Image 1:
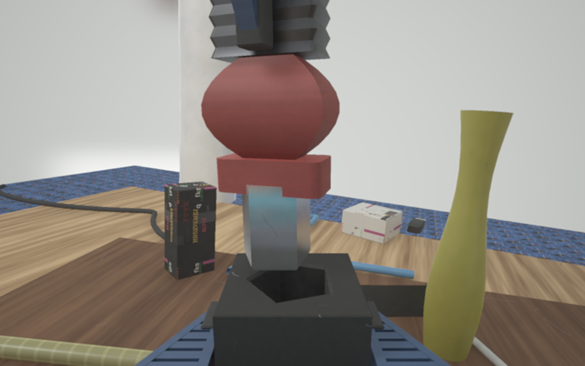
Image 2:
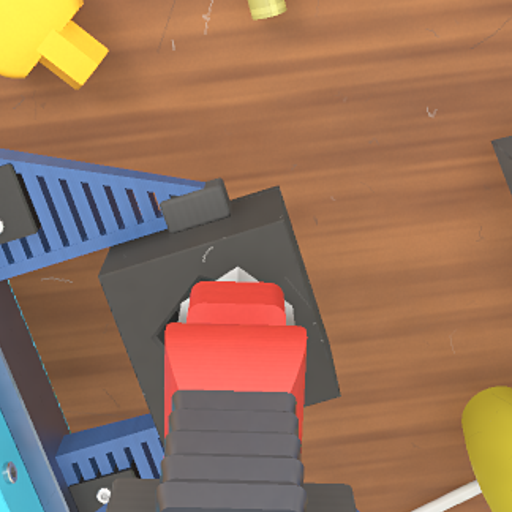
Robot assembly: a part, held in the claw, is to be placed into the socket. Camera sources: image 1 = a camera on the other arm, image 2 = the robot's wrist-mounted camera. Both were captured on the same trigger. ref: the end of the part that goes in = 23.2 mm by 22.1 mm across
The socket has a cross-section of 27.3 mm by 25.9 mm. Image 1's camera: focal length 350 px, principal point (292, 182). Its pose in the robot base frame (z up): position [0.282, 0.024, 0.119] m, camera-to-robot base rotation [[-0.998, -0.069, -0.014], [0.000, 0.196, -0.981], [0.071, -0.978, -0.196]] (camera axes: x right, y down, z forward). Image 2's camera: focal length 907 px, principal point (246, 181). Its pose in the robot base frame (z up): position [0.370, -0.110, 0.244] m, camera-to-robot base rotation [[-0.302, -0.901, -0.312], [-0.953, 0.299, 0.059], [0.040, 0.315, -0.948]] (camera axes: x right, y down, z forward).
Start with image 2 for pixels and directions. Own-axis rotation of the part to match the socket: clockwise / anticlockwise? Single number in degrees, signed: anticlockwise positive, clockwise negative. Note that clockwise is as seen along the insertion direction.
19
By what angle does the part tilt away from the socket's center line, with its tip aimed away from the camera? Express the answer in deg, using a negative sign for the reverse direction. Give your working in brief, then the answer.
Tip at (236, 319)
50 mm back along its center line: (233, 442)
If it were straight, that would be at (234, 446)
The difference has a component of 3.6 px nearer to the camera
At about 5.65 px/mm, that's 3.6 / 5.65 = 0.6 mm
Its rear end leans asin(0.6 / 50) = 1° that way, so its tip points further from the camera
Answer: 1
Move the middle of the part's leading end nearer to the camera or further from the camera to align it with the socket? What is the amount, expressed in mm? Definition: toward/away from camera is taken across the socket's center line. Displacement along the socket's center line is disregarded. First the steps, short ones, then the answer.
Image 2: tip at (236, 319), socket at (221, 338)
Image 1: tip at (276, 257), socket at (292, 278)
Let g be the gap along the axis, d the offset away from image 2's camera, and s the offset to the right in image 2
s ≈ 3.0 mm
In image 2 it looks -4.1 mm out along the axis: 0.42 g + 0.91 d - 0.02 s = -4.1
In image 1 it looks 6.9 mm out along the axis: 0.89 g - 0.16 d + 0.43 s = 6.9
Solving: g = 5.1 mm, d = -6.8 mm
Answer: further, 6.8 mm
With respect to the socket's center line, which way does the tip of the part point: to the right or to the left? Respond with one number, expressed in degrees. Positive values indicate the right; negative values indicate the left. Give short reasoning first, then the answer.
Tip at (236, 319)
50 mm back along its center line: (233, 442)
If it were straight, that would be at (234, 446)
The difference has a component of 1.6 px to the left
At about 6.32 px/mm, that's 1.6 / 6.32 = 0.3 mm
Its rear end leans asin(0.3 / 50) = 0° that way
Answer: 0
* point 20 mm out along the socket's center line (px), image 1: (292, 220)
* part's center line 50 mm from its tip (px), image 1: (272, 107)
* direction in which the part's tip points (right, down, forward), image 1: [0.01, 0.98, 0.21]
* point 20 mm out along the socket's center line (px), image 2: (219, 381)
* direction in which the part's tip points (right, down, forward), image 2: [0.00, -0.24, 0.97]
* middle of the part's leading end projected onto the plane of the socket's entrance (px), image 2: (236, 309)
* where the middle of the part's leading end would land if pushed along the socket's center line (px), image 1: (276, 271)
